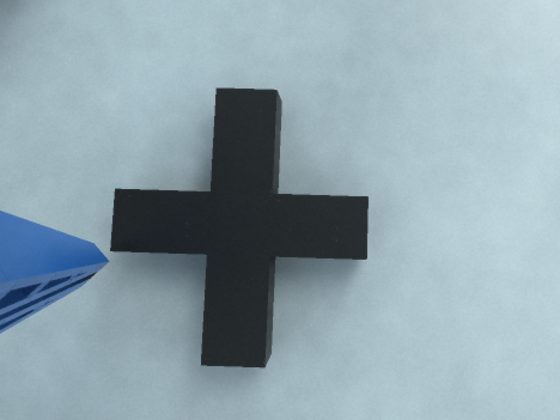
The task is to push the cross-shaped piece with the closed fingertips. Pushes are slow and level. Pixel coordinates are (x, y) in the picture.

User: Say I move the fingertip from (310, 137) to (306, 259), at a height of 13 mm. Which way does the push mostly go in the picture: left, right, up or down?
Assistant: down

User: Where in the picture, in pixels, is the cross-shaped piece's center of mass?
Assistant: (244, 223)

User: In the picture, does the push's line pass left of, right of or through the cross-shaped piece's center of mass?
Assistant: Right of it

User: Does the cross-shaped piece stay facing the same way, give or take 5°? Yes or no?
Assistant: No
